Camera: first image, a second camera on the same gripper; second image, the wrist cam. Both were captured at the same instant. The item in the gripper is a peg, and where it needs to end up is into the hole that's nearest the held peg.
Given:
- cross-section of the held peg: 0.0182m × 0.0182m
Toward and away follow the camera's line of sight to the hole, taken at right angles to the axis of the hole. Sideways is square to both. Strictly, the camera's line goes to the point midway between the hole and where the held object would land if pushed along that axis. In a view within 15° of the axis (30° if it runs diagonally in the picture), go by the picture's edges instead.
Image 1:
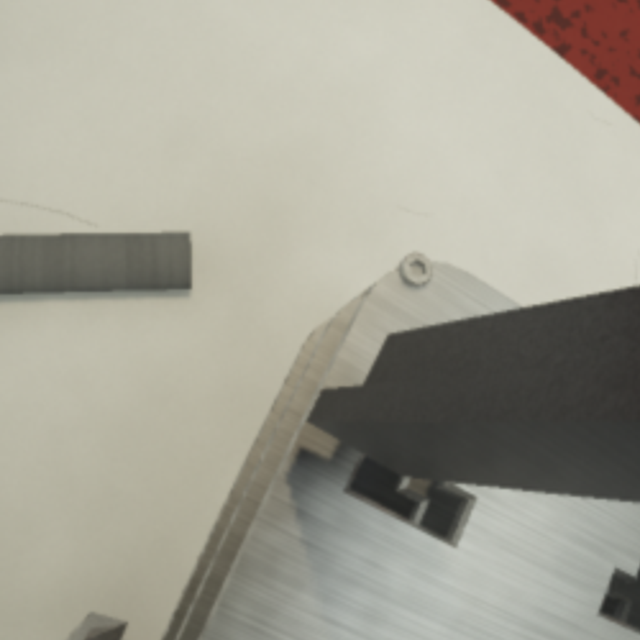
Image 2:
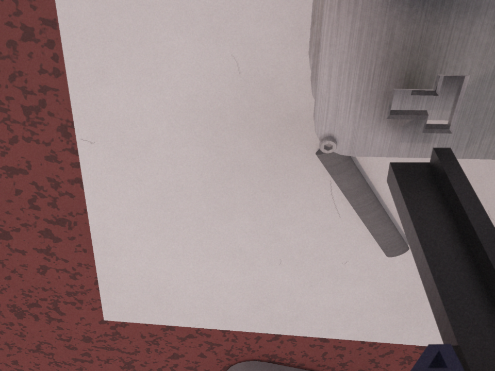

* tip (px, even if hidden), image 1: (378, 397)
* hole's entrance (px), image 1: (427, 461)
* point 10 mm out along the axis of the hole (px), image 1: (450, 458)
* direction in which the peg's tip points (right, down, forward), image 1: [-0.54, 0.06, 0.84]
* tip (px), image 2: (415, 170)
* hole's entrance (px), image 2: (425, 104)
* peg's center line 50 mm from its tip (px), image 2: (463, 280)
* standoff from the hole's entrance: 13.4 mm
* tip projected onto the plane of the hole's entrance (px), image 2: (408, 143)
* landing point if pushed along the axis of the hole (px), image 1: (352, 407)

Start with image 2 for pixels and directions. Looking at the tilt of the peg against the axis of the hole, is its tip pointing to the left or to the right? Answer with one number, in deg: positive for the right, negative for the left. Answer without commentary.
-5.2

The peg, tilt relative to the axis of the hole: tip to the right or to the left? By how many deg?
left, 5.2°

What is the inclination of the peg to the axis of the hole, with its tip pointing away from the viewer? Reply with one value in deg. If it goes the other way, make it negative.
6.6

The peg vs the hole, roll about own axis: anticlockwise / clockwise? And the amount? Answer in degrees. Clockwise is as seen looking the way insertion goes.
0.0°

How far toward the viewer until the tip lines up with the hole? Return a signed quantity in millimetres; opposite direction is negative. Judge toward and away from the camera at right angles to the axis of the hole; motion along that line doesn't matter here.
13.9

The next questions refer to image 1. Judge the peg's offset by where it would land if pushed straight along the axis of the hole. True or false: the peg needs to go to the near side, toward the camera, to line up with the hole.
False
